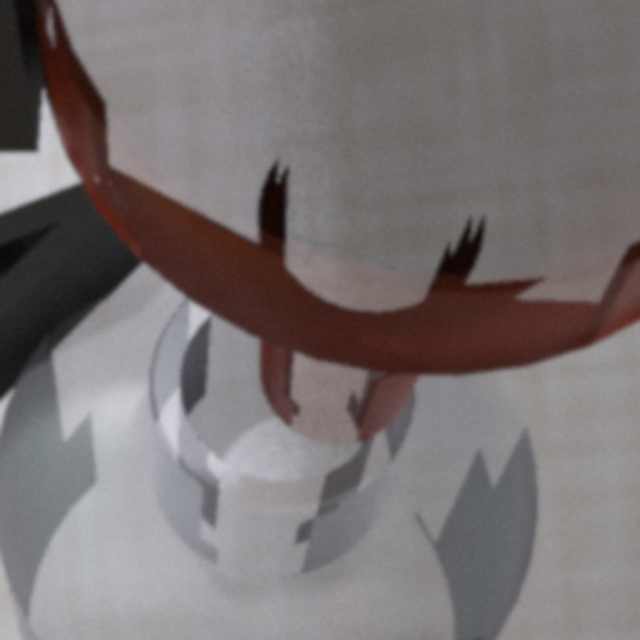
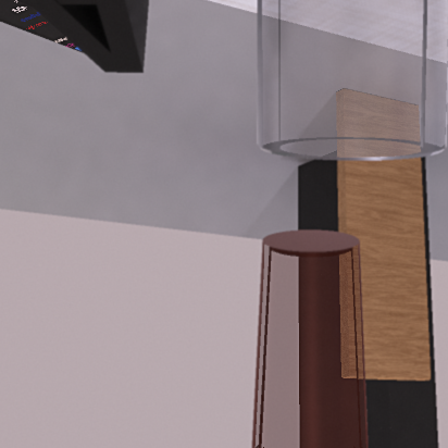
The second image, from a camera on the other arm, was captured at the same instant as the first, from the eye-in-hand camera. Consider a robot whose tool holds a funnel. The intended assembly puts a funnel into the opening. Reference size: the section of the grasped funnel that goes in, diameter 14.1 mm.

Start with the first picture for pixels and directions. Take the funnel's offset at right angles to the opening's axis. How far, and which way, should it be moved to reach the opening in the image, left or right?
3.8 mm left
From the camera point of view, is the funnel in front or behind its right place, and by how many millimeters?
In front, 2.5 mm
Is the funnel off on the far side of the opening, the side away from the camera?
No
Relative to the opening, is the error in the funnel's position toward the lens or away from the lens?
Toward the lens
